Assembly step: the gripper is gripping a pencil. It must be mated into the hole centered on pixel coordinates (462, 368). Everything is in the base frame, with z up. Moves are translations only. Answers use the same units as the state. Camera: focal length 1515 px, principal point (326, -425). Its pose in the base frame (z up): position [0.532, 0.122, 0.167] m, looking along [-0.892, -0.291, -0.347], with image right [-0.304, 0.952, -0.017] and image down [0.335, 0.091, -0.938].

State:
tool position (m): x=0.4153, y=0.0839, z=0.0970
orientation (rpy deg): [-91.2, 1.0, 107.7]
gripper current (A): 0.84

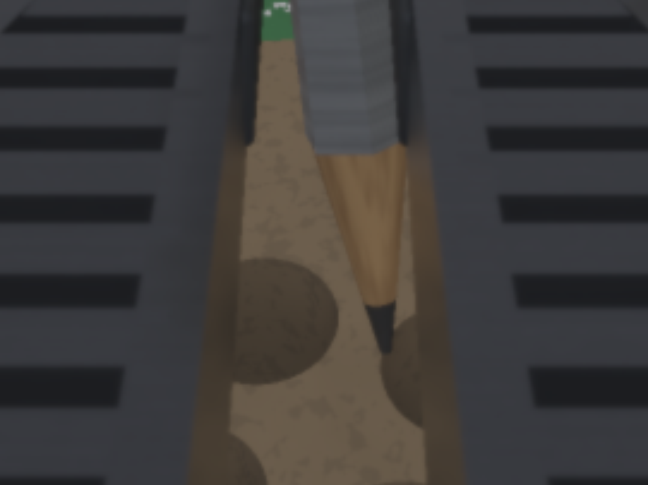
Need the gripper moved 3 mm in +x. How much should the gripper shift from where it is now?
x=0.0030, y=0.0000, z=0.0000
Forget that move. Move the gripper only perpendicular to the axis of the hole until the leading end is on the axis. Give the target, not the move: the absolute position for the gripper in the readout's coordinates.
x=0.4134, y=0.0905, z=0.0970
